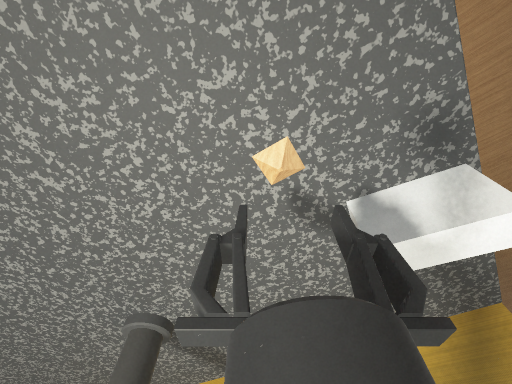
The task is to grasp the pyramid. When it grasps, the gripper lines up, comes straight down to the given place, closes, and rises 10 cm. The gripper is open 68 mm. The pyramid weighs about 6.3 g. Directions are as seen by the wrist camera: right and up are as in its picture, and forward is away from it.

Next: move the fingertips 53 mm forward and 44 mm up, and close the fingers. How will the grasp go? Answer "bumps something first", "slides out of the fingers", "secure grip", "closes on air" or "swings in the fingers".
slides out of the fingers
